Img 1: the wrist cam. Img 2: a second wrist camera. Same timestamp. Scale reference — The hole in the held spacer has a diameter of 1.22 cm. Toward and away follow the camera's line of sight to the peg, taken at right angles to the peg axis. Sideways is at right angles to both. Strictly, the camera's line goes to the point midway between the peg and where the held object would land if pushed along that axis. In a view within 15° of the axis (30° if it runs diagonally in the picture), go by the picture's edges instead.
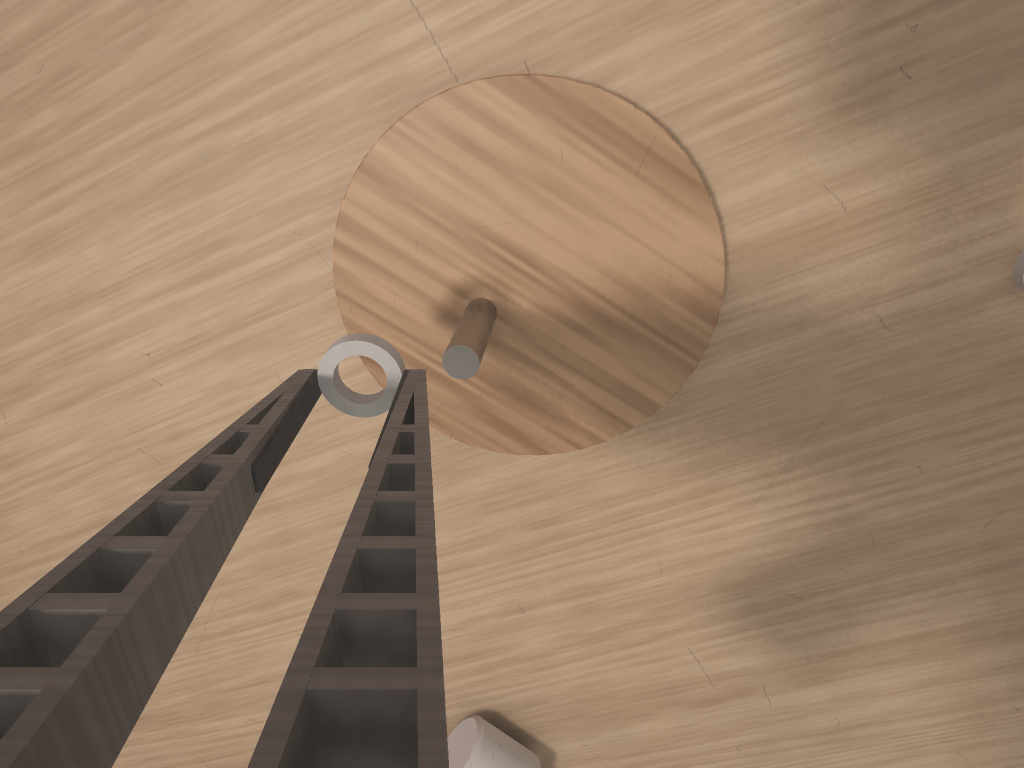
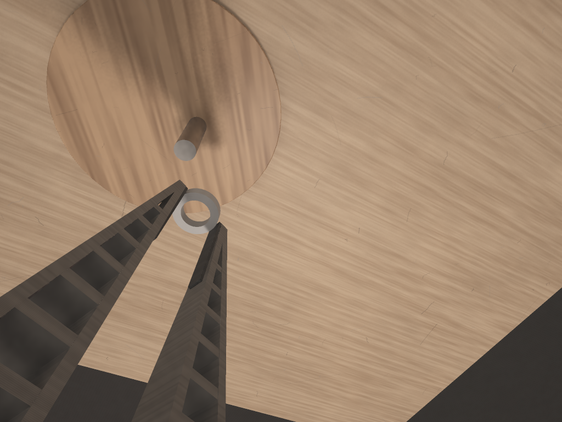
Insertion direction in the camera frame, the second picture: [-0.06, -0.49, 0.87]
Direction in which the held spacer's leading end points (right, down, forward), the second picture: [0.00, -0.43, 0.90]
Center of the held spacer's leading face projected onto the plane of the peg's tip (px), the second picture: [204, 187]
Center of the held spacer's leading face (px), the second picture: [198, 208]
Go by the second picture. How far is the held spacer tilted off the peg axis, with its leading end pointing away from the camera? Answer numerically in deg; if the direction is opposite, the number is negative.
+2.1
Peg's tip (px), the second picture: [184, 150]
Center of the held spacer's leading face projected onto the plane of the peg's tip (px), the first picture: [388, 338]
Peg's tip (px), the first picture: [460, 362]
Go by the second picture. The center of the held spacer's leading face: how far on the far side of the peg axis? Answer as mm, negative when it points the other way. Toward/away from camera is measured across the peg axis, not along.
+14.1
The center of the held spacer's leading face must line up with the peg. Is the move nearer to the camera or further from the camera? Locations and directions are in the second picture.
Nearer
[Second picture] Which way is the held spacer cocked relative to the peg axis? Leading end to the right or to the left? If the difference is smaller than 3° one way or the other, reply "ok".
Right
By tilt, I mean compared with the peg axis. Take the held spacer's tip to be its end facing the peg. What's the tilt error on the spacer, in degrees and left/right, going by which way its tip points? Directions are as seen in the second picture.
5.0° right
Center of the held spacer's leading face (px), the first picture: [364, 371]
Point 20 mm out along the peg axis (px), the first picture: [446, 397]
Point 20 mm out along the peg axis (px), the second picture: [176, 167]
